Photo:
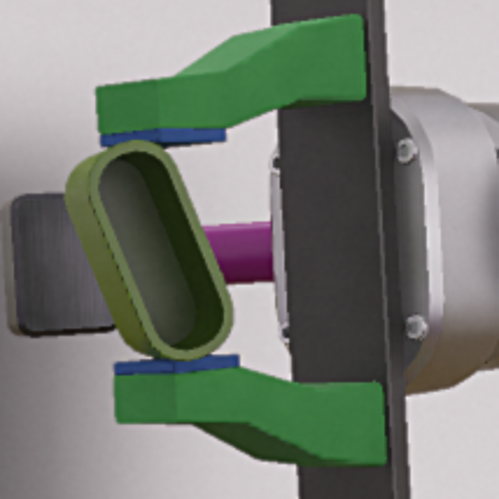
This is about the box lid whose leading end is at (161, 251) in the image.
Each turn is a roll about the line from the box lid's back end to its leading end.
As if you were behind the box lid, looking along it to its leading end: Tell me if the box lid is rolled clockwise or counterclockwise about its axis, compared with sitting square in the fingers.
clockwise
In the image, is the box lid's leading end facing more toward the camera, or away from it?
toward
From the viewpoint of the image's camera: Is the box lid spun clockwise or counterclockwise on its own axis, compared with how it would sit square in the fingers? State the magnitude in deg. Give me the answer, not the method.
counterclockwise, 19 degrees
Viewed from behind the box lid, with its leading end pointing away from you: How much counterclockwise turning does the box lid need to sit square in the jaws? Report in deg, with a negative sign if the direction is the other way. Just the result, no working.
19
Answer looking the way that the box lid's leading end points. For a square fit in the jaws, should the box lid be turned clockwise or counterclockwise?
counterclockwise
